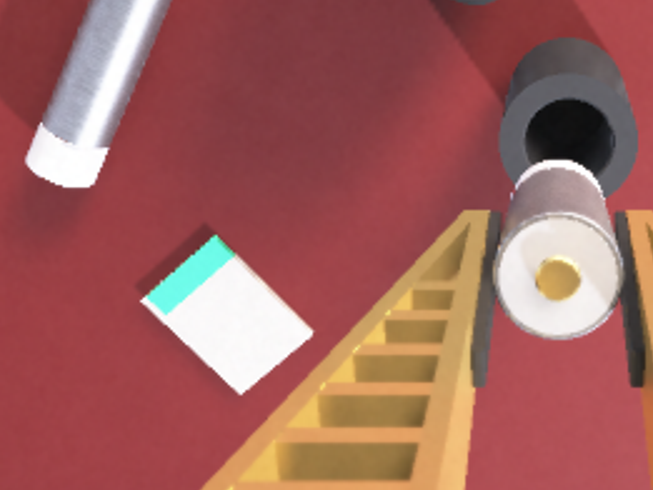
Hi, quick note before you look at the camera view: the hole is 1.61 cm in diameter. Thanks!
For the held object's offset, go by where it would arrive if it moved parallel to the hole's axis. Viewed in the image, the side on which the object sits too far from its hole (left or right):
Left

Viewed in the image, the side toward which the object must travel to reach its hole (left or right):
Right

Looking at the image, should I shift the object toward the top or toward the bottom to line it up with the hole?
Shift it toward the top of the image.

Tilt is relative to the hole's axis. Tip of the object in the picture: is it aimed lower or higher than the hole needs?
lower
